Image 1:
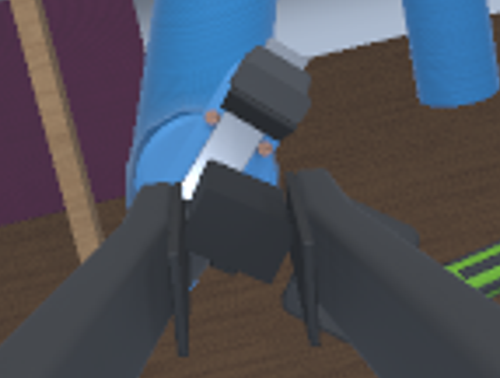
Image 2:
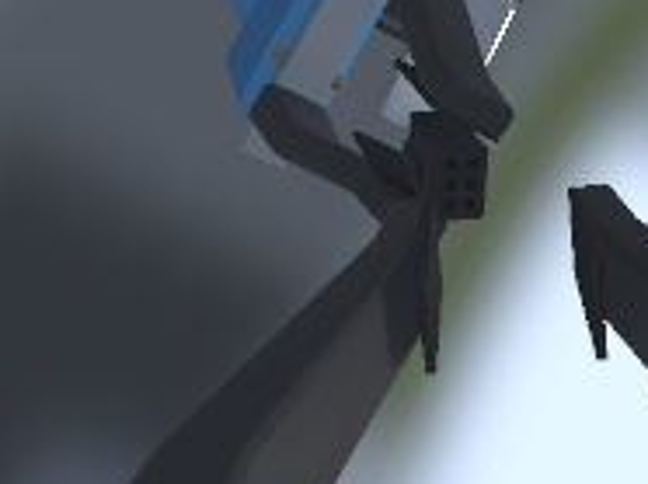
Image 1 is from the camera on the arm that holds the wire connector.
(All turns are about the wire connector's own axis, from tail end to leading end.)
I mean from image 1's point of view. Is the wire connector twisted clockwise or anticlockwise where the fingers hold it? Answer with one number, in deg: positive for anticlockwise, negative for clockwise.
-29
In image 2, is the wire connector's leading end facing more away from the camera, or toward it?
Toward
